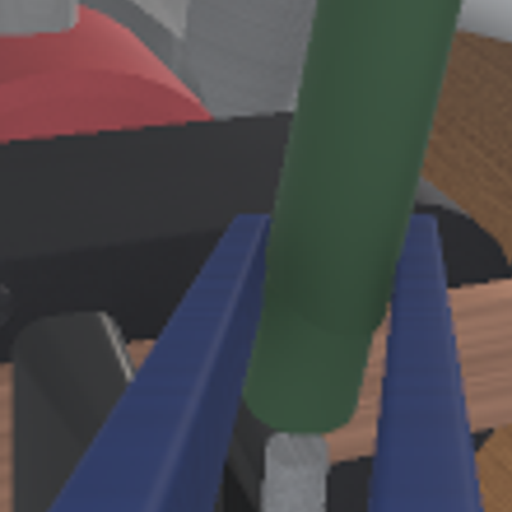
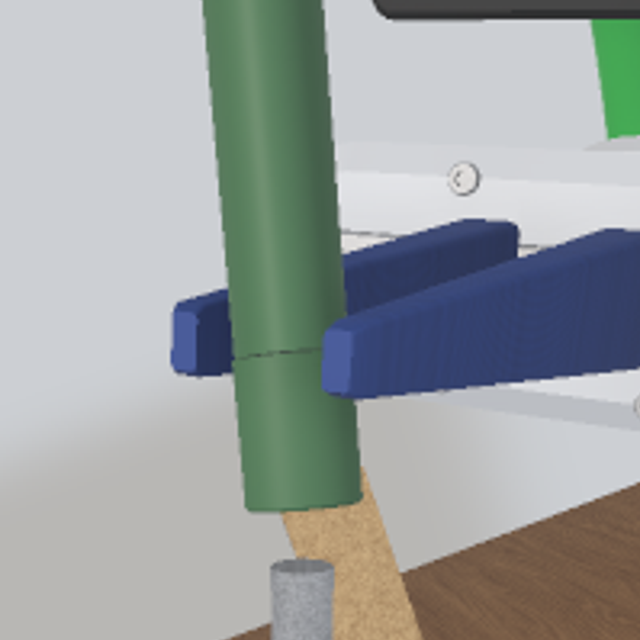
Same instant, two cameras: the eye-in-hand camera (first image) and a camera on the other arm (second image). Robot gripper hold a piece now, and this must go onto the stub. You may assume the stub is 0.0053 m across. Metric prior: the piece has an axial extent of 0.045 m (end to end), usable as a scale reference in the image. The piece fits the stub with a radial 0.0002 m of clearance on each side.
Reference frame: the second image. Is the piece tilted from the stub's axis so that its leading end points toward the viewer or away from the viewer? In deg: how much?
toward, 7°
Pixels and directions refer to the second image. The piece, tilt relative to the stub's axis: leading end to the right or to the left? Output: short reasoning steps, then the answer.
Leading end at (304, 506)
30 mm back along its center line: (272, 125)
If it were straight, that would be at (304, 113)
The difference has a component of 32.2 px to the left
At about 13.02 px/mm, that's 32.2 / 13.02 = 2.5 mm
Its back end leans asin(2.5 / 30) = 5° that way, so its leading end points to the right
So: right
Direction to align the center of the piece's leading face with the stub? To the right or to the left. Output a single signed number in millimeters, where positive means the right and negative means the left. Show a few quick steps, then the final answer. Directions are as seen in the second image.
Leading end at (304, 506), stub at (302, 566)
Gap along the axis ≈ 5.0 mm
Pushed straight on, it lands at (304, 565)
Its miss has a component of 2.0 px to the right
Scale that way ≈ 11.92 px/mm
Offset = 2.0 / 11.92 = 0.2 mm
So: -0.2
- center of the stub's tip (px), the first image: (297, 448)
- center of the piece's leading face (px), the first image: (299, 397)
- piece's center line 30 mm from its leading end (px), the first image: (368, 85)
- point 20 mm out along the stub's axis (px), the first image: (312, 238)
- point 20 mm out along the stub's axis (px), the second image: (302, 319)
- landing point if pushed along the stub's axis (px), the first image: (295, 448)
